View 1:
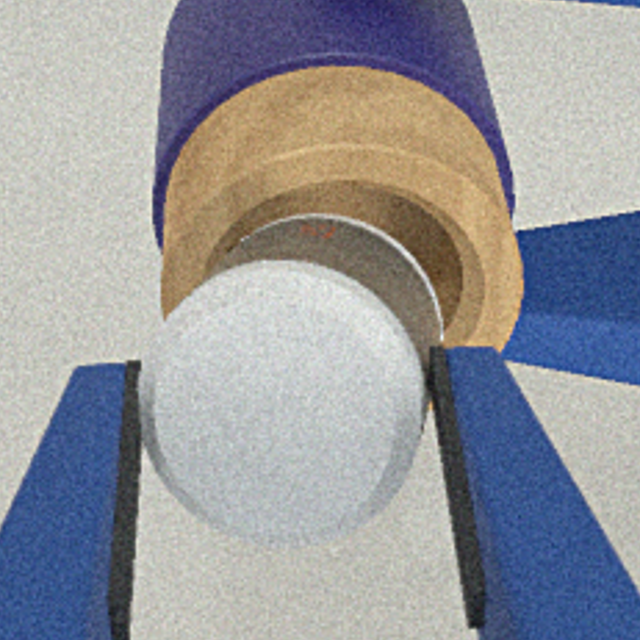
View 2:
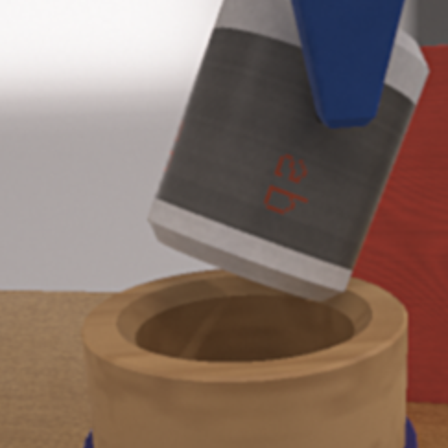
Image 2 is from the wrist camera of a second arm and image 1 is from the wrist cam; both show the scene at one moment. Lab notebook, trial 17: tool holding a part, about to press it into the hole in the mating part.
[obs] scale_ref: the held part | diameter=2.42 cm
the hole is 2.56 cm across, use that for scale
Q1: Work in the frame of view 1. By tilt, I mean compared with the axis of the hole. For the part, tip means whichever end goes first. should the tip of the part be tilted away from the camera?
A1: no
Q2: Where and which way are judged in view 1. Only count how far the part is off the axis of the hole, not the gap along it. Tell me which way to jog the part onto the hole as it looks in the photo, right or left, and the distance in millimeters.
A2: Right, 2.1 millimeters
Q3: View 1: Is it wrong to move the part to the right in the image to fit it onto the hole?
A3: No
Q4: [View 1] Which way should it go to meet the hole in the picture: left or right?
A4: Right
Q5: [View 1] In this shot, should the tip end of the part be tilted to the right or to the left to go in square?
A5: It should be tilted to the left.
